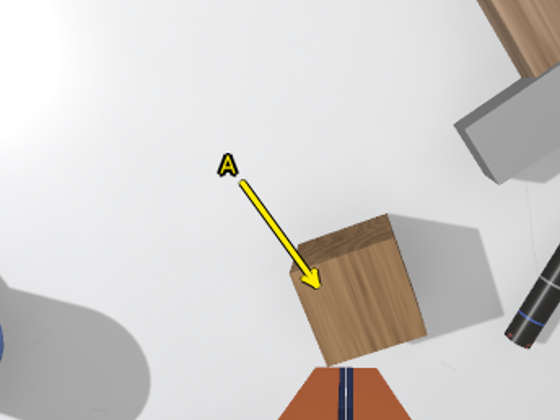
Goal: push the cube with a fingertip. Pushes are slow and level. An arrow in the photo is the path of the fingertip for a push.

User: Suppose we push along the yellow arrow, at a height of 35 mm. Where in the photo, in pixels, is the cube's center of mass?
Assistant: [358, 286]

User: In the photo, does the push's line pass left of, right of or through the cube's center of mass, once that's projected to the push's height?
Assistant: Left of it

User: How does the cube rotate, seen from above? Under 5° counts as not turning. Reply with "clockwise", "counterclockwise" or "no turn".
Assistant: counterclockwise
